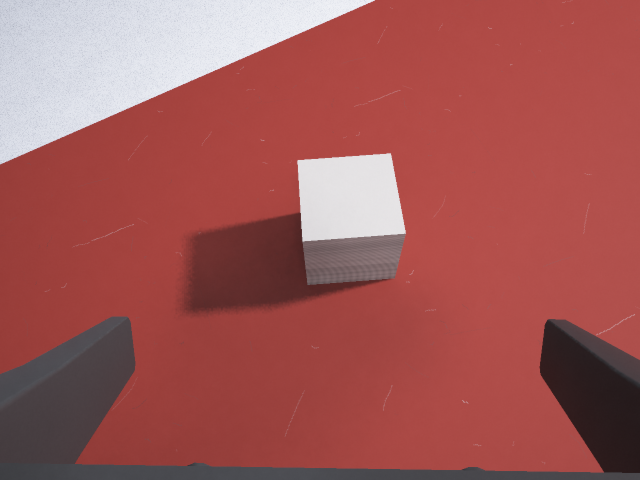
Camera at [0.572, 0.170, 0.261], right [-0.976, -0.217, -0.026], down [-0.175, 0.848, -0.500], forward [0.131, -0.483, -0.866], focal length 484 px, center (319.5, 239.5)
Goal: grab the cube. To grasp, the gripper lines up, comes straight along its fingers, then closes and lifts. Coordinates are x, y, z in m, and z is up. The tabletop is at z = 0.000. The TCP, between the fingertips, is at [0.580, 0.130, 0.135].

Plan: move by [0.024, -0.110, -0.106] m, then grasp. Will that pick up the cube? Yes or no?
Yes
